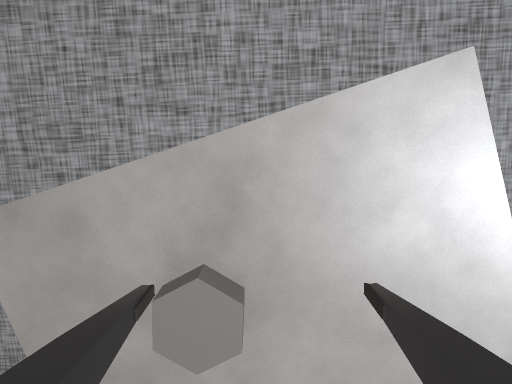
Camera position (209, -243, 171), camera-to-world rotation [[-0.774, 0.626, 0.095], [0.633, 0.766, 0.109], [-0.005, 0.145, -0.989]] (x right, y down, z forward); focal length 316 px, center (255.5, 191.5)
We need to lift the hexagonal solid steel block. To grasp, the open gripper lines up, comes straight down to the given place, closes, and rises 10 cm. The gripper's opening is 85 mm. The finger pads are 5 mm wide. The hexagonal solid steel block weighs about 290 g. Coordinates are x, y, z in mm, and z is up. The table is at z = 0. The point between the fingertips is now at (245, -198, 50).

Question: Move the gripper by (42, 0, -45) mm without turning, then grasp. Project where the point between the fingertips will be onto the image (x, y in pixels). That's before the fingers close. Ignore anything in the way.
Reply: (200, 298)

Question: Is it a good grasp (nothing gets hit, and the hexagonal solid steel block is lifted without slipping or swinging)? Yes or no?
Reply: Yes
